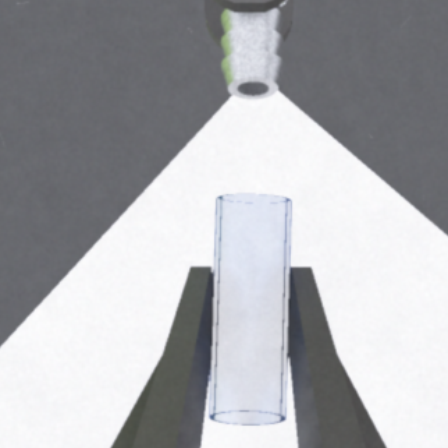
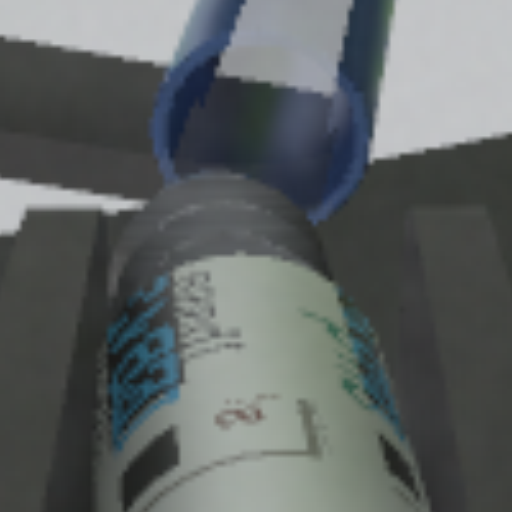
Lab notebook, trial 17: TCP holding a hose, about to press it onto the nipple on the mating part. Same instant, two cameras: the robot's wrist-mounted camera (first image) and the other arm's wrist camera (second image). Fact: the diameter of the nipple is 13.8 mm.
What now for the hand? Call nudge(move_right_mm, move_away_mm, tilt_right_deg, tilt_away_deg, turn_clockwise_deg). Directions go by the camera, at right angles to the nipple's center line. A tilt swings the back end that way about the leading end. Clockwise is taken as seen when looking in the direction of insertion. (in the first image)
nudge(0.2, -4.8, 3, -10, 0)

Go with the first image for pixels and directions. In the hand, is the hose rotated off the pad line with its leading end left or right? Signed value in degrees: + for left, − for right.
-1
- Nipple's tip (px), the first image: (253, 88)
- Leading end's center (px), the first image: (254, 198)
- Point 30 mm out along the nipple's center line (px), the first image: (255, 223)
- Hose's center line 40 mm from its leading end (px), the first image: (248, 389)
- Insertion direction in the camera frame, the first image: [-0.03, -0.97, 0.24]
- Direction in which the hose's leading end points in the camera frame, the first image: [0.03, -1.00, 0.07]
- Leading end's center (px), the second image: (260, 136)
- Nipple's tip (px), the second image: (214, 249)
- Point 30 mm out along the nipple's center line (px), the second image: (190, 110)
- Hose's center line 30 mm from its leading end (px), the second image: (295, 12)
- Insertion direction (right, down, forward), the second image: [0.08, 0.32, -0.95]
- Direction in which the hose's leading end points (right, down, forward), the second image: [-0.10, 0.36, -0.93]
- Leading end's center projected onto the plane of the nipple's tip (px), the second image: (288, 245)
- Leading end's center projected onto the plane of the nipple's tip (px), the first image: (252, 98)
